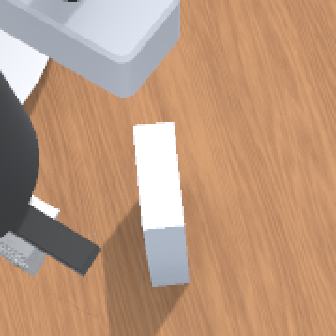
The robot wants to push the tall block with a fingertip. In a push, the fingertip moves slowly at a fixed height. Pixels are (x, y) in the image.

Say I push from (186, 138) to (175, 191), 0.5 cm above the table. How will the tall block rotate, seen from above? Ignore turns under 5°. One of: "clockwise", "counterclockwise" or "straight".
straight
